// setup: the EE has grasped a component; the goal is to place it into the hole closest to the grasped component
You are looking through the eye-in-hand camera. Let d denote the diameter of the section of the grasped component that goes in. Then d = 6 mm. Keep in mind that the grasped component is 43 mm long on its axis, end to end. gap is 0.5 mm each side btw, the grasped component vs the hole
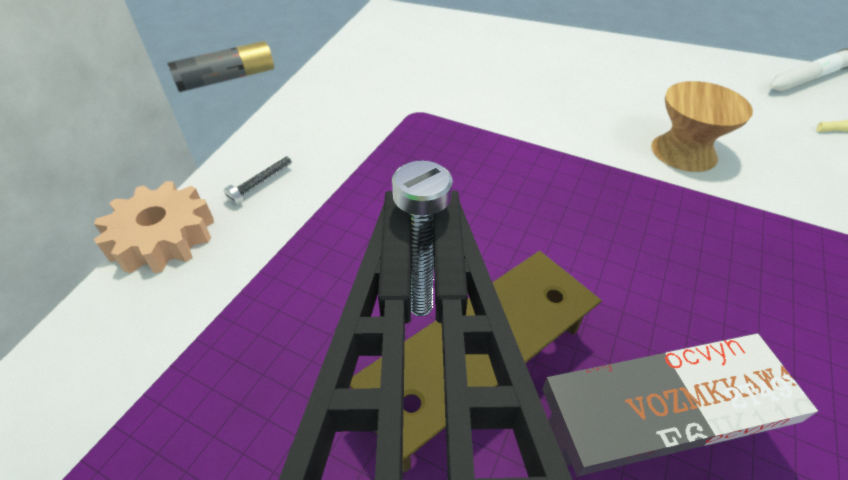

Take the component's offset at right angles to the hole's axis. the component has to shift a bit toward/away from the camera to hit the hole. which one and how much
away, 2.2 mm
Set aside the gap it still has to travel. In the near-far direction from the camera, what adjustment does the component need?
Move it farther from the camera.
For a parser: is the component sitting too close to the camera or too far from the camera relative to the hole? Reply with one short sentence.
It is too close to the camera.
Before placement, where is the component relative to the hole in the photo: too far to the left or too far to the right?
It's too far to the right.
